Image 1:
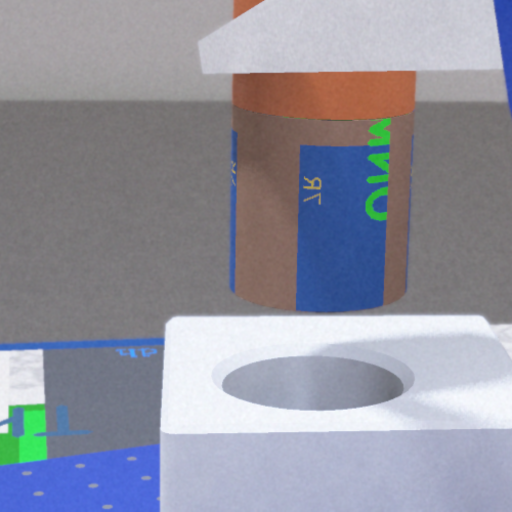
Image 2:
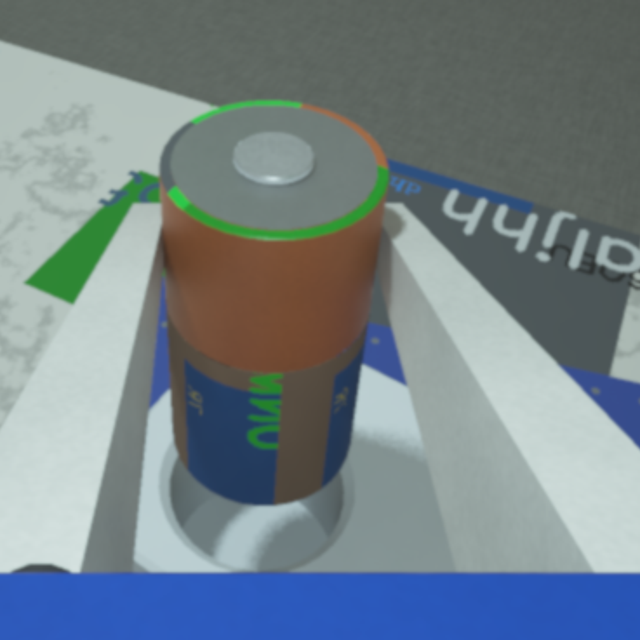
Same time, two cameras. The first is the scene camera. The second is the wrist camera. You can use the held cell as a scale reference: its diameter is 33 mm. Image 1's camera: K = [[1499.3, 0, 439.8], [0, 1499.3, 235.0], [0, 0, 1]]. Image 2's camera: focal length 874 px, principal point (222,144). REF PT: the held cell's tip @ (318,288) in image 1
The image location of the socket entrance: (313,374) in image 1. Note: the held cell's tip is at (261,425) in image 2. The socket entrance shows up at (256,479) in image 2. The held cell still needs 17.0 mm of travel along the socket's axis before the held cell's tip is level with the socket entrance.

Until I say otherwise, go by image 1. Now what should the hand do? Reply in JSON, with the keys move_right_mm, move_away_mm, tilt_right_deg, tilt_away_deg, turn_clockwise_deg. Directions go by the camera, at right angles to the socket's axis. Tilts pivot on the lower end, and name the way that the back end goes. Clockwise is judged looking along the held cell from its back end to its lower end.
{"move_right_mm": -0.5, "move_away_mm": -0.2, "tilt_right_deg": 0, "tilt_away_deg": 0, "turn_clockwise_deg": 0}
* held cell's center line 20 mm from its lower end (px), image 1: (321,183)
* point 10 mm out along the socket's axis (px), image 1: (314,324)
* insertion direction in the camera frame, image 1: [-0.04, 0.97, 0.24]
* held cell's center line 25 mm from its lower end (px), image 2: (265,332)
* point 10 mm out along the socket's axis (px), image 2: (257,448)
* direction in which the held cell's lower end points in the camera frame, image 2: [0.00, 0.81, 0.58]
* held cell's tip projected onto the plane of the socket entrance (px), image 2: (259,479)
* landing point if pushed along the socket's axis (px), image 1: (316,374)
